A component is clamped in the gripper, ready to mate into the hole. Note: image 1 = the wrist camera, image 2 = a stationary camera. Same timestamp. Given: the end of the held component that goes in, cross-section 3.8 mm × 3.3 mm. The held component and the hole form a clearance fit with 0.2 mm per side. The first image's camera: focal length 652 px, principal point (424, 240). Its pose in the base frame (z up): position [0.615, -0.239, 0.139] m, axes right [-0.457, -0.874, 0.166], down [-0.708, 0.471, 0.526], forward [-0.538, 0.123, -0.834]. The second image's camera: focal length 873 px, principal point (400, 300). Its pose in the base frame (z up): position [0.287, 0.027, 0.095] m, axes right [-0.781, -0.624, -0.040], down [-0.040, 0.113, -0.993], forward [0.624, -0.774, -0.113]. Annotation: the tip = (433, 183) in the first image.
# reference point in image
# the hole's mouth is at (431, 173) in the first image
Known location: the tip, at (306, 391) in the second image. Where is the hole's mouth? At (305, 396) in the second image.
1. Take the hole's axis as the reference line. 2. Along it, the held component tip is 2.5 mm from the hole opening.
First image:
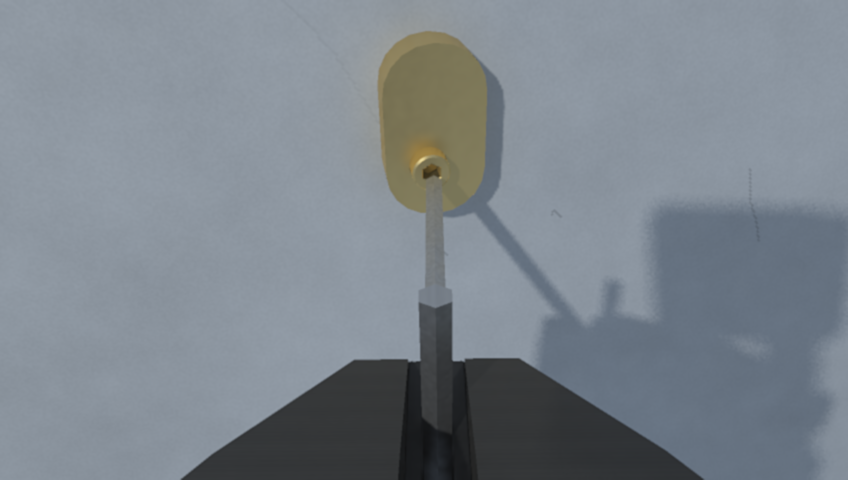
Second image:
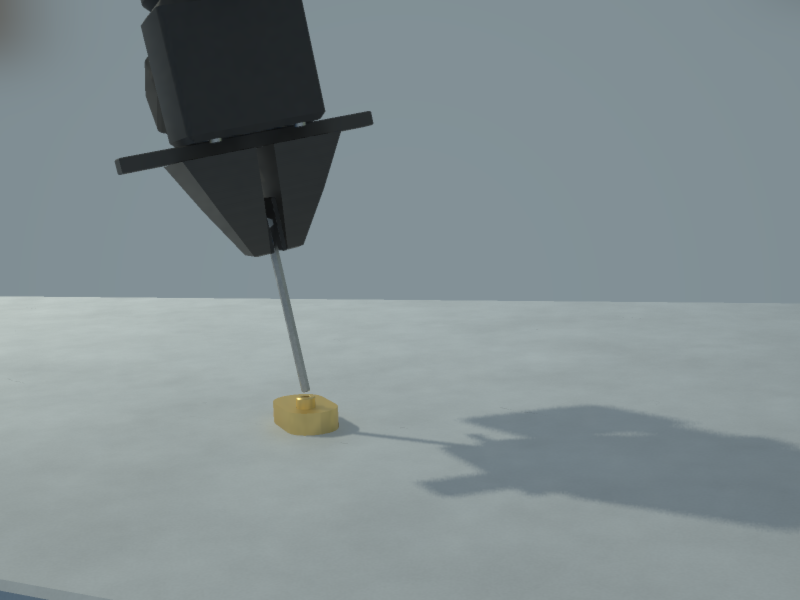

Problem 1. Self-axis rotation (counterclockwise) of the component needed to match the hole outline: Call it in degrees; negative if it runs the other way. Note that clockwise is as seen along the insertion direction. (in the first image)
0

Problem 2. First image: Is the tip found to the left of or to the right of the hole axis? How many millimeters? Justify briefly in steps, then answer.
Tip at (433, 183), hole at (431, 173)
Gap along the axis ≈ 2.5 mm
Pushed straight in, it lands at (431, 177)
Its miss has a component of 1.6 px left
Scale that way ≈ 4.62 px/mm
Offset = 1.6 / 4.62 = 0.3 mm
So: 0.3 mm left

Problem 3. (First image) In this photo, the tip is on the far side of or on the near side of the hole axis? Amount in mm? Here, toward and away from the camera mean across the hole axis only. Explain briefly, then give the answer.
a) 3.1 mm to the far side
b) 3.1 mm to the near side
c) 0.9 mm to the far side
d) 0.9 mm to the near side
The first image: tip at (433, 183), hole at (431, 173)
The second image: tip at (306, 391), hole at (305, 396)
Let g be the gap along the axis, d the offset away from the first image's camera, and s the offset to the right in the first image
s ≈ -0.3 mm
In the first image it looks 2.0 mm out along the axis: 0.47 g + 0.88 d = 2.0
In the second image it looks 2.3 mm out along the axis: 0.98 g - 0.17 d + 0.13 s = 2.3
Solving: g = 2.5 mm, d = 0.9 mm
So: c
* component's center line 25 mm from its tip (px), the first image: (434, 246)
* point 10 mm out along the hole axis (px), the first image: (440, 195)
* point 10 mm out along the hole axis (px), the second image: (304, 373)
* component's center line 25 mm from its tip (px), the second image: (293, 334)
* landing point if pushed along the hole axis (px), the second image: (306, 396)

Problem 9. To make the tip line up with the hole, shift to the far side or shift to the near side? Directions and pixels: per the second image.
far side
